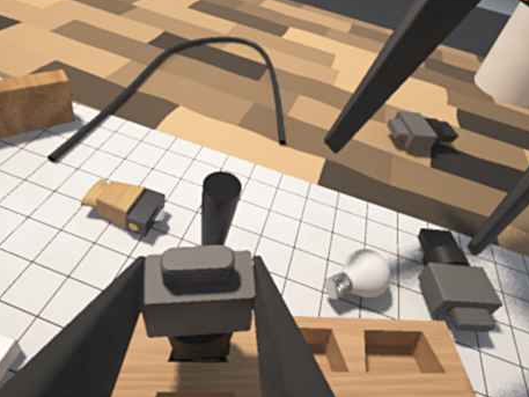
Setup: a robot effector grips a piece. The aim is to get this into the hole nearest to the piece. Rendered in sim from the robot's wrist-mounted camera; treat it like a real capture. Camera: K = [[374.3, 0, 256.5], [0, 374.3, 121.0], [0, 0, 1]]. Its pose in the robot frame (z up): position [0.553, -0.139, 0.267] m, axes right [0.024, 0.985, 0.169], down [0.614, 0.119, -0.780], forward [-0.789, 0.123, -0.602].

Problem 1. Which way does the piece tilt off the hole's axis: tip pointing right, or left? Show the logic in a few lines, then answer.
Tip at (202, 344)
50 mm back along its center line: (198, 278)
If it were straight, that would be at (214, 282)
The difference has a component of 15.7 px left
At about 2.95 px/mm, that's 15.7 / 2.95 = 5.3 mm
Its upper end leans asin(5.3 / 50) = 6° that way, so its tip points right
=> right
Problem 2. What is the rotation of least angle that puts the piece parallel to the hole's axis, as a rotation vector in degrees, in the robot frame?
[-6, 1, 0]
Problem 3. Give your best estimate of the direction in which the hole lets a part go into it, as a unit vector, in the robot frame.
[0.00, 0.00, -1.00]
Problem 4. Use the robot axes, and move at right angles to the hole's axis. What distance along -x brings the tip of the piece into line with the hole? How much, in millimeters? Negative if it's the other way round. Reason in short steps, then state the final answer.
Move right ≈ -1.1 mm, along [0.11, 0.99, 0.00]
Move farther from the camera ≈ 2.0 mm, along [-0.99, 0.11, 0.00]
x: -1.1 × 0.11 + 2.0 × -0.99 = -2.1 mm
=> 2.1
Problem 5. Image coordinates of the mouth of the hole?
(199, 346)
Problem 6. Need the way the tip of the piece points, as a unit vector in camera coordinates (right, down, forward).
[-0.06, 0.80, 0.60]
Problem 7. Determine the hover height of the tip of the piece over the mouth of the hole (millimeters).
7.3 mm
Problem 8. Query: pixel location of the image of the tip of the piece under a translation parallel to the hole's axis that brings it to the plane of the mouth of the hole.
(200, 351)
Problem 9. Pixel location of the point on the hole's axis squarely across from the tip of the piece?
(200, 339)
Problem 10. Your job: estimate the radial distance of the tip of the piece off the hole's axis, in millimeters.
2.3 mm
